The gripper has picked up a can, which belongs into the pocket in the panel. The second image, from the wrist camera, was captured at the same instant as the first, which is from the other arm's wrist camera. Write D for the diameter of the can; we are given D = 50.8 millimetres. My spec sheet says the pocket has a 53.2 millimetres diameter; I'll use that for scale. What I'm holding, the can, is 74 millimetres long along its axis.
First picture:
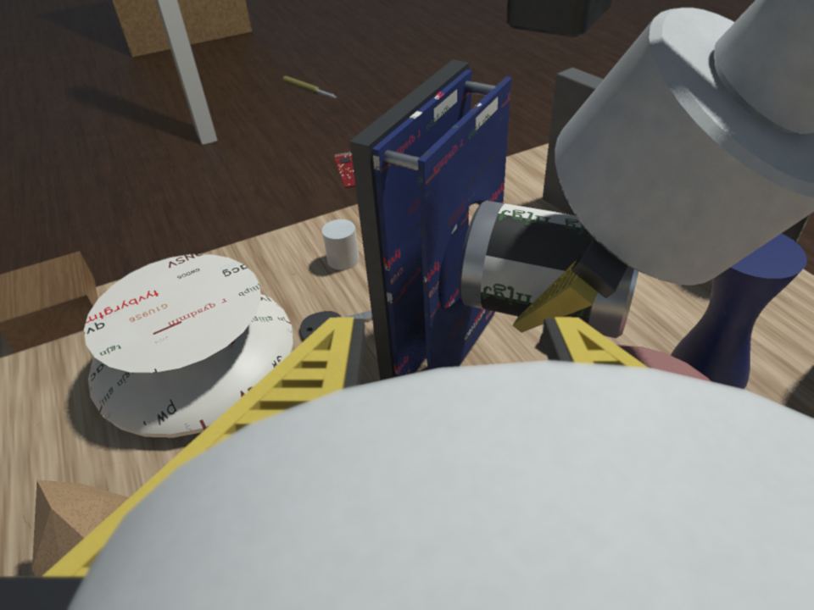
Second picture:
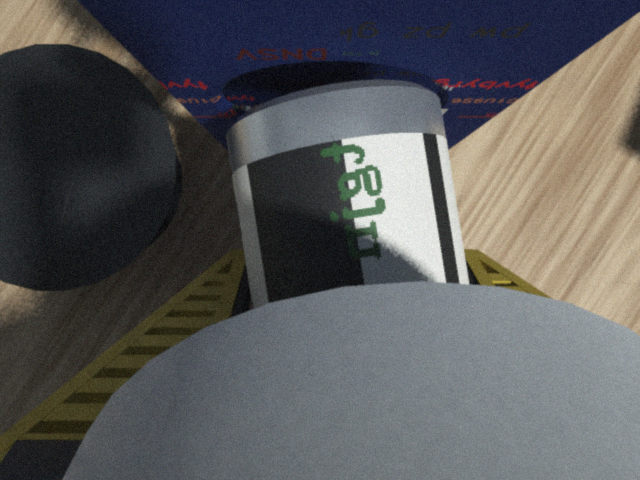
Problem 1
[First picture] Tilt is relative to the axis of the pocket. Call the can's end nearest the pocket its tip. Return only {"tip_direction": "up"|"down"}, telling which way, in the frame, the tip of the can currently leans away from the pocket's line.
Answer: {"tip_direction": "down"}

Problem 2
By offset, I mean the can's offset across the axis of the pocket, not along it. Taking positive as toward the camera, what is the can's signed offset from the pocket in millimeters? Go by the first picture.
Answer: +2.7 mm

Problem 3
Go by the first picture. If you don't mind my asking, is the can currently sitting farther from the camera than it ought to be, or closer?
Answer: closer

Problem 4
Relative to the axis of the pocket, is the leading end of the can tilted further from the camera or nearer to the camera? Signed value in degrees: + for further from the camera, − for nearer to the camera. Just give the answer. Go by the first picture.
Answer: -7.1

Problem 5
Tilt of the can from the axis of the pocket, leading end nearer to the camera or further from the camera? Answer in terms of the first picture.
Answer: nearer

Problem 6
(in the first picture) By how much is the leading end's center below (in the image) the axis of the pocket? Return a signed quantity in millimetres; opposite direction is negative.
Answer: -3.4

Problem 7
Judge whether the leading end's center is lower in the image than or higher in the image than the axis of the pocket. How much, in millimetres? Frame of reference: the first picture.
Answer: higher, 3.4 mm
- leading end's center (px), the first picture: (473, 252)
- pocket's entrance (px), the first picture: (465, 257)
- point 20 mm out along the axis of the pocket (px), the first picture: (503, 269)
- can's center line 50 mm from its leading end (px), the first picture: (578, 273)
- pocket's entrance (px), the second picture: (330, 106)
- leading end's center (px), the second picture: (331, 117)
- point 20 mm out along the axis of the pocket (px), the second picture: (330, 186)
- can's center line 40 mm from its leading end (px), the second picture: (357, 280)
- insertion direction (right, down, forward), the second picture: [0.00, -1.00, 0.01]
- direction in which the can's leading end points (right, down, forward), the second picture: [-0.16, -0.99, 0.00]
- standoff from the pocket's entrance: 3.8 mm
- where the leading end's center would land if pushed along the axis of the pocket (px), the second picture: (331, 101)
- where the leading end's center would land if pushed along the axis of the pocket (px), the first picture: (466, 250)
